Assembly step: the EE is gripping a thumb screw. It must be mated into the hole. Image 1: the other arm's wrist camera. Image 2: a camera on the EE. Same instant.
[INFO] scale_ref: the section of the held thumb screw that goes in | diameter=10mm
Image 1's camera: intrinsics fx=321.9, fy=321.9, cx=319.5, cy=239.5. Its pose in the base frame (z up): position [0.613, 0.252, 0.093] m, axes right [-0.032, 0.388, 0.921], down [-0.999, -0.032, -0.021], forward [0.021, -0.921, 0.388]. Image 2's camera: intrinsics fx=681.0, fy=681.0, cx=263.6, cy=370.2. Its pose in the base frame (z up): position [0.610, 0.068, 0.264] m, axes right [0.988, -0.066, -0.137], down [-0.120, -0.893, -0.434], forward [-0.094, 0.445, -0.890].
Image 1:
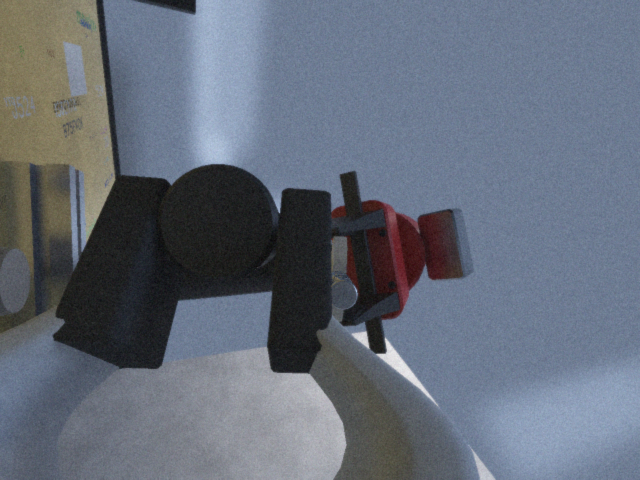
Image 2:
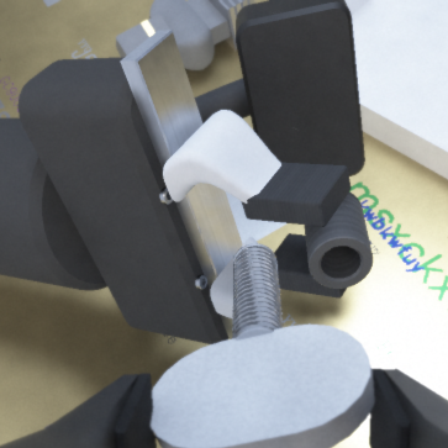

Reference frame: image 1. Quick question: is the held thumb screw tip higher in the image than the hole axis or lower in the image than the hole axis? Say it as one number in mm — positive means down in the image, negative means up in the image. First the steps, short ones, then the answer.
Tip at (342, 295), hole at (243, 231)
Gap along the axis ≈ 30.2 mm
Pushed straight in, it lands at (362, 314)
Its miss has a component of 83.7 px down in the image
Scale that way ≈ 4.32 px/mm
Offset = 83.7 / 4.32 = 19.4 mm
Final answer: +19.4
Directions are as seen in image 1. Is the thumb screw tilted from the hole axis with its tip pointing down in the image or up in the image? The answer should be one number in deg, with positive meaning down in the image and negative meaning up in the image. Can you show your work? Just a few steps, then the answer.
Tip at (342, 295)
50 mm back along its center line: (336, 276)
If it were straight, that would be at (327, 279)
The difference has a component of 2.9 px up in the image
At about 2.07 px/mm, that's 2.9 / 2.07 = 1.4 mm
Its back end leans asin(1.4 / 50) = 2° that way, so its tip points down in the image
Final answer: +2
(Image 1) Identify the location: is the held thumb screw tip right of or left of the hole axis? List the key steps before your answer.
Tip at (342, 295), hole at (243, 231)
Gap along the axis ≈ 30.2 mm
Pushed straight in, it lands at (362, 314)
Its miss has a component of 118.7 px right
Scale that way ≈ 4.32 px/mm
Offset = 118.7 / 4.32 = 27.5 mm
Final answer: Right
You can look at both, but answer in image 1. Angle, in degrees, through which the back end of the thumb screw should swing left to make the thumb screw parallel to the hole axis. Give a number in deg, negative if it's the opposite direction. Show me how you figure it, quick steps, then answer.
Tip at (342, 295)
50 mm back along its center line: (336, 276)
If it were straight, that would be at (327, 279)
The difference has a component of 9.5 px right
At about 2.06 px/mm, that's 9.5 / 2.06 = 4.6 mm
Its back end leans asin(4.6 / 50) = 5° that way, so its tip points left
Final answer: +5
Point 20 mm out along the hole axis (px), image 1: (254, 234)
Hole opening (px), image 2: (341, 264)
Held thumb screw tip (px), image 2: (255, 261)
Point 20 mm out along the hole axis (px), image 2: (348, 311)
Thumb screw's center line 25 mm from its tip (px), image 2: (257, 328)
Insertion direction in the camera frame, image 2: [-0.02, -0.71, 0.70]
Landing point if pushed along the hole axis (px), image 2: (253, 190)
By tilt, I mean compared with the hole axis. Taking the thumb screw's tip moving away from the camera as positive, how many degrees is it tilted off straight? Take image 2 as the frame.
5°
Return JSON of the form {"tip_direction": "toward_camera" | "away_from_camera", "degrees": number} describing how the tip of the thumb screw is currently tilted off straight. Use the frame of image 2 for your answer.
{"tip_direction": "away_from_camera", "degrees": 5}
